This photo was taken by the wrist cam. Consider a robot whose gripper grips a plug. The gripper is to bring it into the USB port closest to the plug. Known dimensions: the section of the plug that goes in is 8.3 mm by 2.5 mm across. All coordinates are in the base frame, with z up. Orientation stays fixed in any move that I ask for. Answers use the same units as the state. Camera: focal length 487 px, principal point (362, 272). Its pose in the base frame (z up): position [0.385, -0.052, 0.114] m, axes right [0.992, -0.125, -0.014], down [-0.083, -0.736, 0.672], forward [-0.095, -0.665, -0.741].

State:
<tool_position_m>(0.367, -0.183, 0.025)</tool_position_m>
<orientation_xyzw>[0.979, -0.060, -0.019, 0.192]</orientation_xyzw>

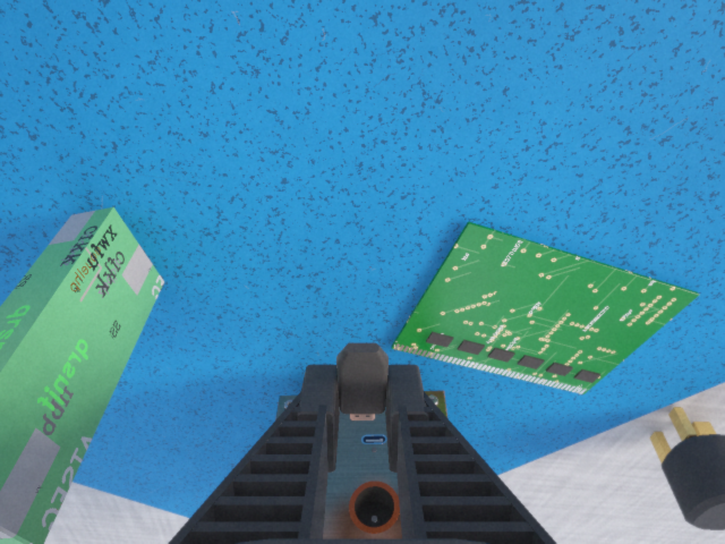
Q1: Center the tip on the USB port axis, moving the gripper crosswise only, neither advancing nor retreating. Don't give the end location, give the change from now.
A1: (0.002, 0.000, -0.006)
